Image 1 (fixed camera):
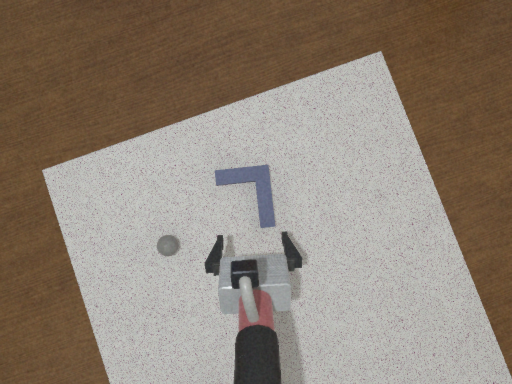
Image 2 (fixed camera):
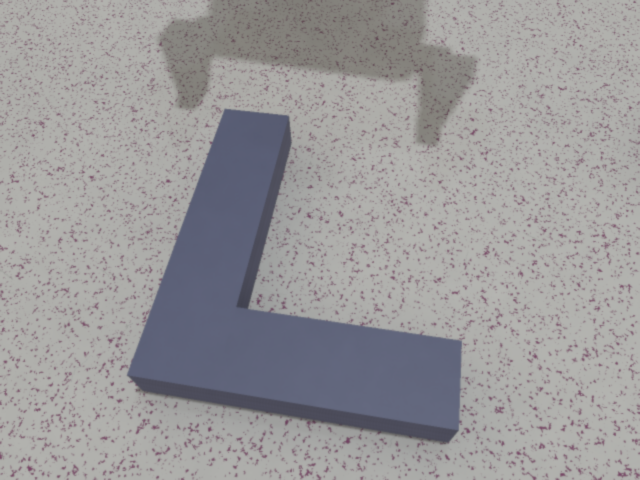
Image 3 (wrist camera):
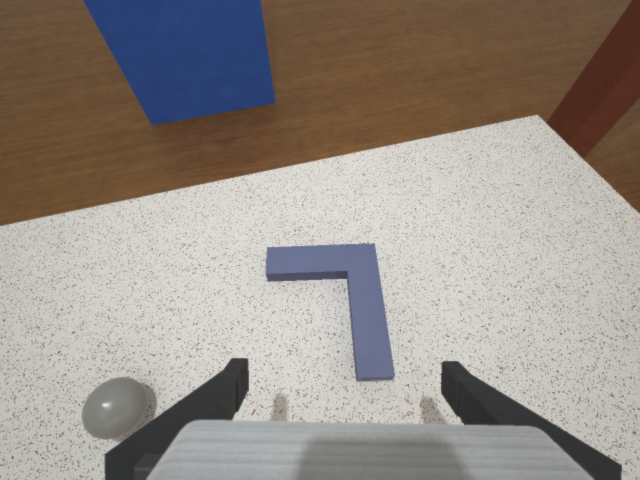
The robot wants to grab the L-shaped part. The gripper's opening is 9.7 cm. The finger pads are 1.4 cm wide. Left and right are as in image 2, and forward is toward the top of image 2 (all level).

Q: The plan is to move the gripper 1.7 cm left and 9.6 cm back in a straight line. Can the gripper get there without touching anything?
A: Yes
